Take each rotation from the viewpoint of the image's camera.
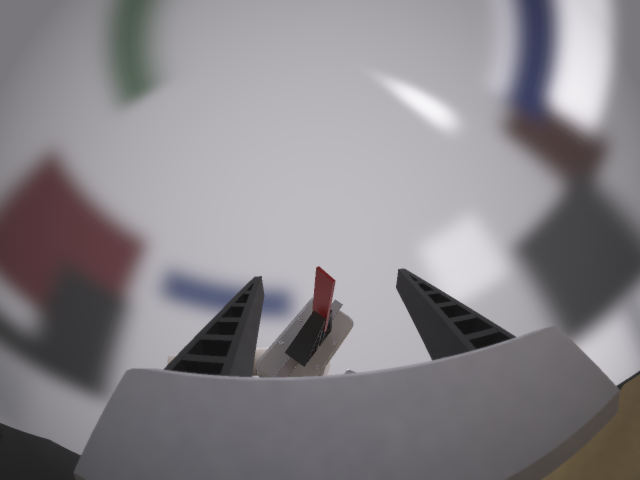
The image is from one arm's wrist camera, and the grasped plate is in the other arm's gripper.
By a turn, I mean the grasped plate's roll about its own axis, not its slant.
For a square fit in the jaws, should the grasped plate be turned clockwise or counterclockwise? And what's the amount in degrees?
counterclockwise, 15°
